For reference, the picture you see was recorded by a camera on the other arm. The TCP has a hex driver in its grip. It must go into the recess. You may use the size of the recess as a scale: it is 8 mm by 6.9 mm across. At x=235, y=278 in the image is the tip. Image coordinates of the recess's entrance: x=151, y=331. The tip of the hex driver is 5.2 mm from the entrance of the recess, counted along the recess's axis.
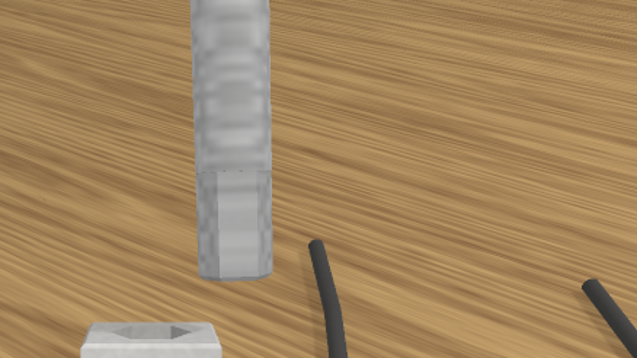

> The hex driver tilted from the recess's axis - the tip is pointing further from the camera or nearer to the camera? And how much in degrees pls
2 degrees nearer
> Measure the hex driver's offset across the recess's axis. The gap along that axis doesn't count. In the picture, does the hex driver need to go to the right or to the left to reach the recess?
It needs to go to the left.
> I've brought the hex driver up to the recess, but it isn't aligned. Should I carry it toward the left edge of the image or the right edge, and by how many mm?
The left edge, 8.1 mm
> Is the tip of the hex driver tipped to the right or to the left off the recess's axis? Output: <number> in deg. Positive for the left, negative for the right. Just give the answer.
-2
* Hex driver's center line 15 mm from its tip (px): x=232, y=117
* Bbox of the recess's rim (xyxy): [112, 325, 190, 338]
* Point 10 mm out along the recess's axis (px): x=151, y=228
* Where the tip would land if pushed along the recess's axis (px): x=234, y=331
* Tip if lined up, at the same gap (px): x=151, y=278
